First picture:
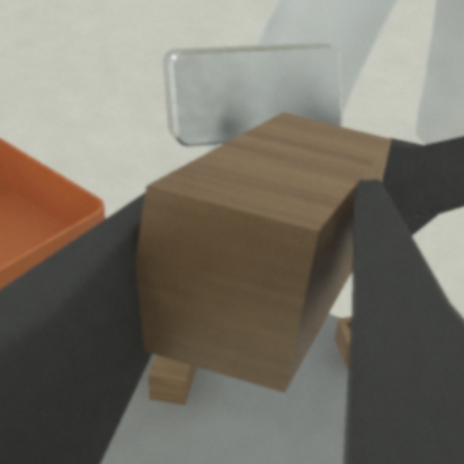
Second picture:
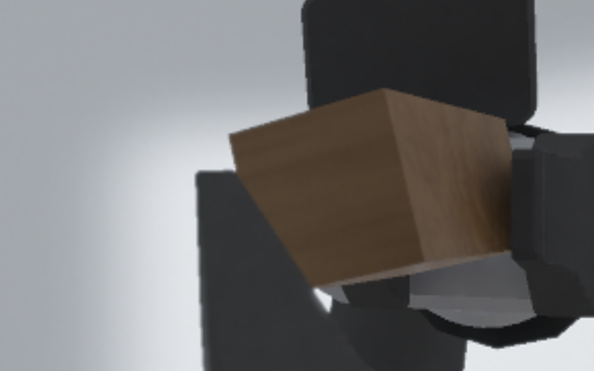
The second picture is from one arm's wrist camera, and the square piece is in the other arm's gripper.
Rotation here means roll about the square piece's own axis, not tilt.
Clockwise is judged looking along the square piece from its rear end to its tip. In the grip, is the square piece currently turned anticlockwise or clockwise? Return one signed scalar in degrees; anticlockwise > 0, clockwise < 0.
-14
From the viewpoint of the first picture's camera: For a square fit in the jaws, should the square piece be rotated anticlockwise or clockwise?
Anticlockwise
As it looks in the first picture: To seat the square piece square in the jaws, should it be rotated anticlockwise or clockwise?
Anticlockwise
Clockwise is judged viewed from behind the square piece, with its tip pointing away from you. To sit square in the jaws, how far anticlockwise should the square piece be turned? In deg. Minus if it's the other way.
14
